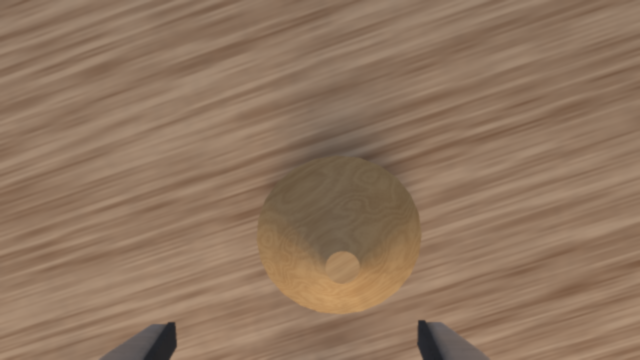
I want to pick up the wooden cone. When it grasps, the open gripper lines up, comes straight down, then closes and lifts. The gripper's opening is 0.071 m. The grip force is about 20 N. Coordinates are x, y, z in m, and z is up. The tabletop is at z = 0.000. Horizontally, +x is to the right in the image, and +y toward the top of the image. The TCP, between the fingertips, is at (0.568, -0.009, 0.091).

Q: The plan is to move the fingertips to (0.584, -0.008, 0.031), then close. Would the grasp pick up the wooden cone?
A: No

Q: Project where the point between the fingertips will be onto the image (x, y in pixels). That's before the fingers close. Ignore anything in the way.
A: (342, 257)

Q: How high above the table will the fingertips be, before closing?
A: 0.031 m
